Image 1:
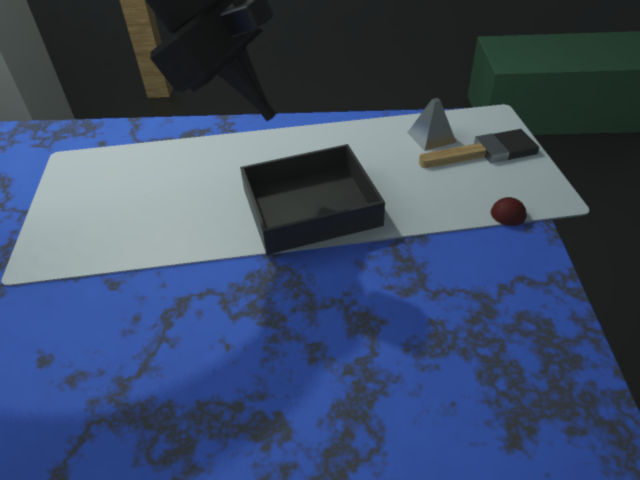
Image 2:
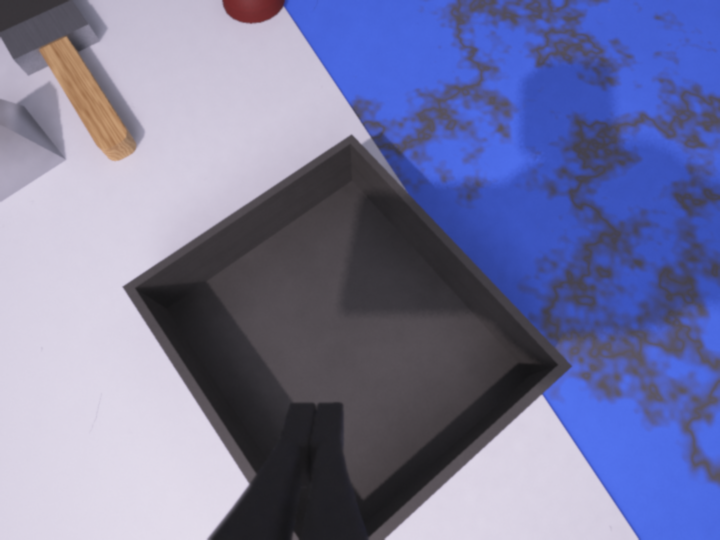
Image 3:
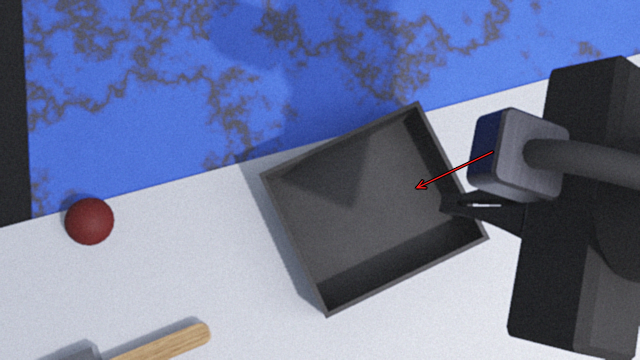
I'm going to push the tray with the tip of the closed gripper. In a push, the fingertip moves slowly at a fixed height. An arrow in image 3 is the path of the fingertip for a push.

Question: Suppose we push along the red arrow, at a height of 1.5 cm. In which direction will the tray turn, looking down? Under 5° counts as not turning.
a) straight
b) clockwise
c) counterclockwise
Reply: a
